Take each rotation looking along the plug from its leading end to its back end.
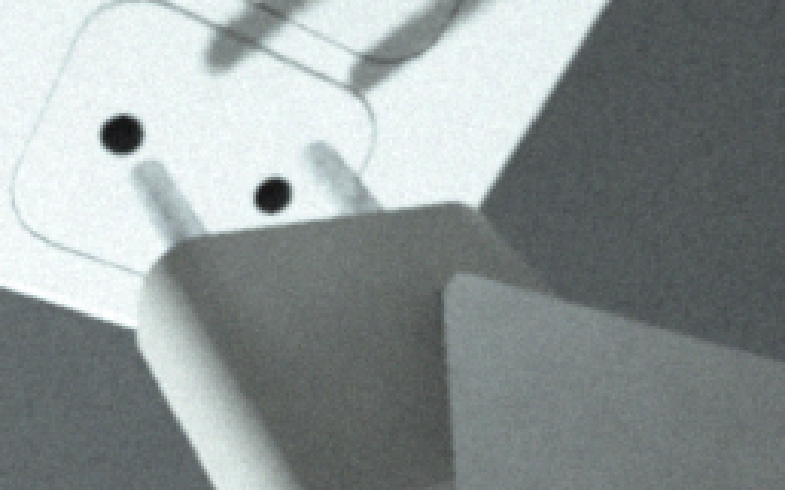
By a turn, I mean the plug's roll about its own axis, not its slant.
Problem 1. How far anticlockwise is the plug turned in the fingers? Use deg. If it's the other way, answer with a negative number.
-32
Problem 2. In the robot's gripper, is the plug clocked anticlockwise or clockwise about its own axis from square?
Clockwise
